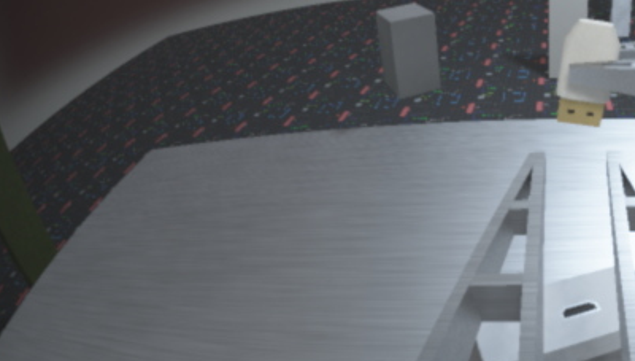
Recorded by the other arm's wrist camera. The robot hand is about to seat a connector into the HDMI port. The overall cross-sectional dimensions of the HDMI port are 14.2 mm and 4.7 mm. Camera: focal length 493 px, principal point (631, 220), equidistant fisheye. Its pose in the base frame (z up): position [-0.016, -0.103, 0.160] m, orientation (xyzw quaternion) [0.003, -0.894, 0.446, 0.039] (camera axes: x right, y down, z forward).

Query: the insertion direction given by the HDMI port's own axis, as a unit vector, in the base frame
[0.00, 0.00, -1.00]
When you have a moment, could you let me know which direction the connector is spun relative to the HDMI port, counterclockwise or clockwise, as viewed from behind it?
Clockwise
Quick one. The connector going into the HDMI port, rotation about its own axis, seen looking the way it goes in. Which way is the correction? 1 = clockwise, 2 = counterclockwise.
2
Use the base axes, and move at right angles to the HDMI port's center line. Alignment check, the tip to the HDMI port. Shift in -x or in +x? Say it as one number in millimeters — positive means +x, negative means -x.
-1.3
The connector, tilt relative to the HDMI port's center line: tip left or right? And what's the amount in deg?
7.8° left
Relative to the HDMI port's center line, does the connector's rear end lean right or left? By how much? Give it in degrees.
7.8° right
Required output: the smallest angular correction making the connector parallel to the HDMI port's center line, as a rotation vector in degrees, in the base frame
[-3, 8, 0]
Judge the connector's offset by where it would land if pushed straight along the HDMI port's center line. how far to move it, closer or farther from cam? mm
closer, 10.0 mm
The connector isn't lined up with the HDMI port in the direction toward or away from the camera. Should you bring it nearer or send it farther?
Nearer
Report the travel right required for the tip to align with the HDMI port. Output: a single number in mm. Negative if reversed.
0.8
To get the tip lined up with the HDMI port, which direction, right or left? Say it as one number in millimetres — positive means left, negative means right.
-0.8
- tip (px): (578, 122)
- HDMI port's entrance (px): (579, 309)
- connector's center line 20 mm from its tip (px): (588, 63)
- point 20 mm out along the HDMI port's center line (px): (579, 273)
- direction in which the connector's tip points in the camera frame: [-0.20, 0.82, 0.54]
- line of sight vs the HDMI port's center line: 42.5°
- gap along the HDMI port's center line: 77.2 mm
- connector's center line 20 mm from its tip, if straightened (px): (579, 64)
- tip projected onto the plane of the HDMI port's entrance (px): (577, 291)
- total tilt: 8.3°
